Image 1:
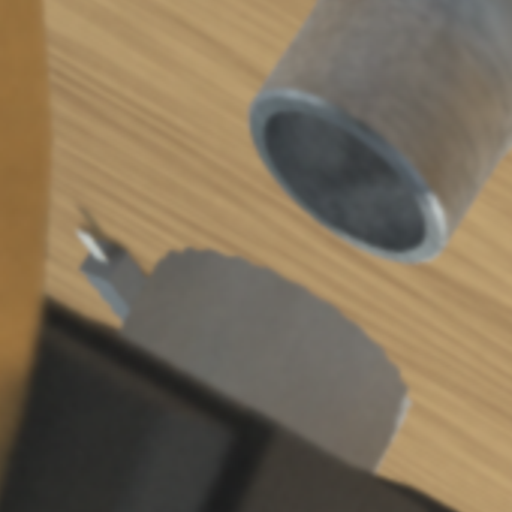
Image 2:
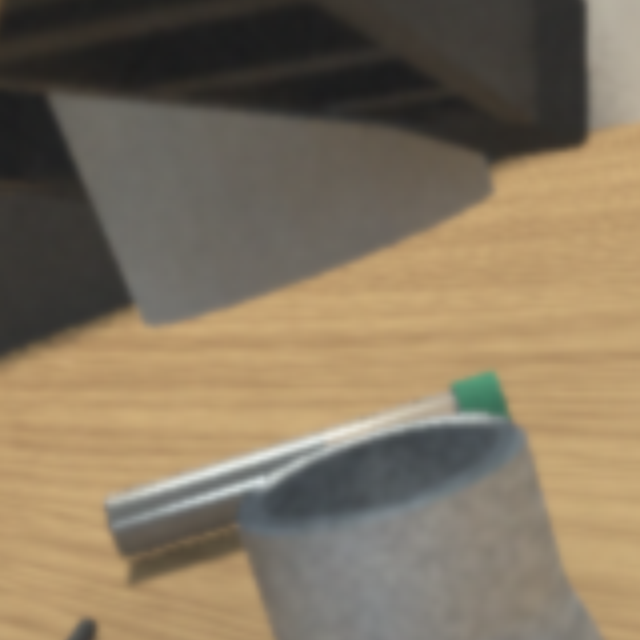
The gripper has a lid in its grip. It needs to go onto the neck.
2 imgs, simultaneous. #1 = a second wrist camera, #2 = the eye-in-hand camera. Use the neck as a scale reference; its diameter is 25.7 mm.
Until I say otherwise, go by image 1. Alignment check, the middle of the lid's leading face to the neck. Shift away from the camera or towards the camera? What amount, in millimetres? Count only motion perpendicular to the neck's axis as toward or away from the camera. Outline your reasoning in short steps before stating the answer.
Image 1: leading end at (282,343), neck at (344,185)
Image 2: leading end at (320,256), neck at (378,467)
Let g be the gap along the axis, d the offset away from image 1's camera, and s the offset to the right in image 1
s ≈ 3.7 mm
In image 1 it looks 16.9 mm out along the axis: 0.91 g + 0.42 d - 0.01 s = 16.9
In image 2 it looks 0.5 mm across the axis (right is positive): 0.96 d - 0.28 s = 0.5
Solving: g = 17.9 mm, d = 1.6 mm
Answer: towards, 1.6 mm
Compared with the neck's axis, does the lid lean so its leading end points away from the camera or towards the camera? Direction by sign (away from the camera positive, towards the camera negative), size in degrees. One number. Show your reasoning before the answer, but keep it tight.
Leading end at (282,343)
10 mm back along its center line: (241,420)
If it were straight, that would be at (234,417)
The difference has a component of 1.4 px towards the camera
At about 2.24 px/mm, that's 1.4 / 2.24 = 0.6 mm
Its back end leans asin(0.6 / 10) = 3° that way, so its leading end points away from the camera
Answer: 3
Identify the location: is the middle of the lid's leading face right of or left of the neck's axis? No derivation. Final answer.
right
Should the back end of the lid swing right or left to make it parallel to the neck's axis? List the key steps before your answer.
Leading end at (282,343)
10 mm back along its center line: (241,420)
If it were straight, that would be at (234,417)
The difference has a component of 7.0 px right
At about 9.35 px/mm, that's 7.0 / 9.35 = 0.7 mm
Its back end leans asin(0.7 / 10) = 4° that way, so its leading end points left
Answer: left
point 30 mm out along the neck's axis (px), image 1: (198,410)
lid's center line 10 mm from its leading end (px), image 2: (275,143)
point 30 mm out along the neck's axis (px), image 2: (273,120)
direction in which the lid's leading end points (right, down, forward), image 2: [0.35, 0.91, 0.22]
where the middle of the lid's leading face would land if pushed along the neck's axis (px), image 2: (380,454)
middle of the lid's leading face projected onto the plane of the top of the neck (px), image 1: (368,211)
